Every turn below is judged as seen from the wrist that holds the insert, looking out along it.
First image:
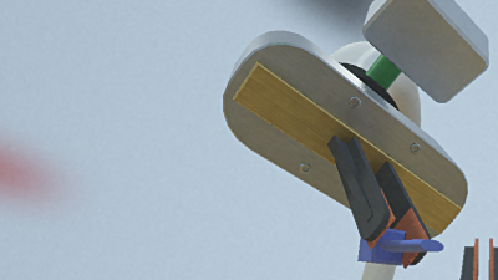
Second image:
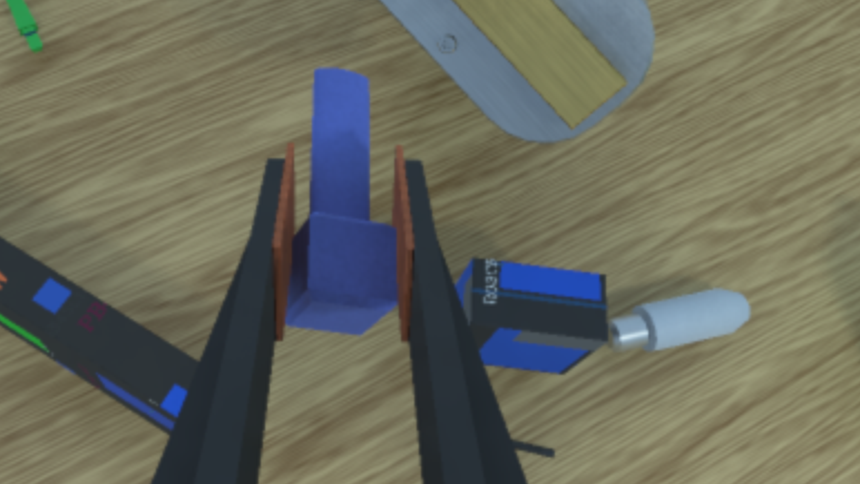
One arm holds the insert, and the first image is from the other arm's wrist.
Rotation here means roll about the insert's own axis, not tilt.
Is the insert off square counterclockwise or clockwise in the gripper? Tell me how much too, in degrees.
Clockwise, 20°
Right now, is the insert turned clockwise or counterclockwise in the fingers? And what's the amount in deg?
Clockwise, 20°
